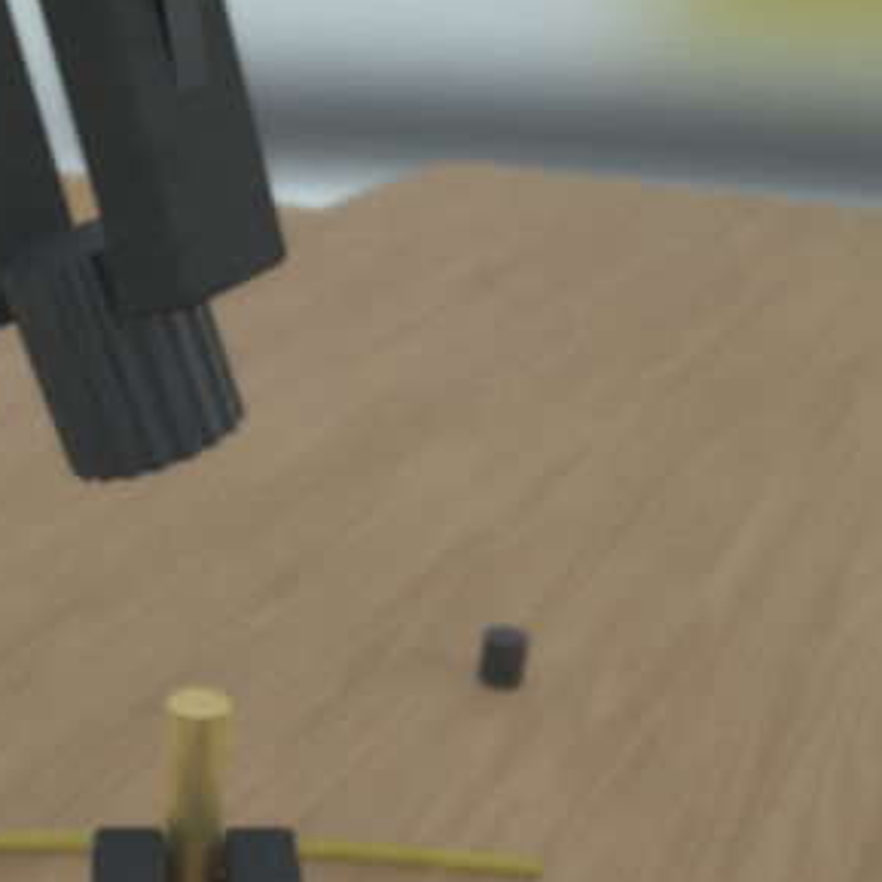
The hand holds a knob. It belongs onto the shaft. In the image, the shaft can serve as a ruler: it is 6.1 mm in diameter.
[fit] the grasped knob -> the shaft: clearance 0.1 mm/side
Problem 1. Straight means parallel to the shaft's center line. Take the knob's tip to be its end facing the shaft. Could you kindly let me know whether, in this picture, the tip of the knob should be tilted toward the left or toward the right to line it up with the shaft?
The tip should be tilted toward the left.
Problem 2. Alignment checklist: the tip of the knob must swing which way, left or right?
left
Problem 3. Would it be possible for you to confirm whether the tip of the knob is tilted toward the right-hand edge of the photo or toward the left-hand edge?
It is tilted toward the right-hand edge.
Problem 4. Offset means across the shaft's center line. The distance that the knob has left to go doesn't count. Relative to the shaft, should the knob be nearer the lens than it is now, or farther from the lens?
Farther
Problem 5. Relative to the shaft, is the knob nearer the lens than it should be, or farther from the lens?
Nearer
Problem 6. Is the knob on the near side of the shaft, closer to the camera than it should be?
Yes
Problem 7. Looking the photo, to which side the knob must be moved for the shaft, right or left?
Right
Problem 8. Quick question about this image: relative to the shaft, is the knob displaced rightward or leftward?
It's displaced leftward.
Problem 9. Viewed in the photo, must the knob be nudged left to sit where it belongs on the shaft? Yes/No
No
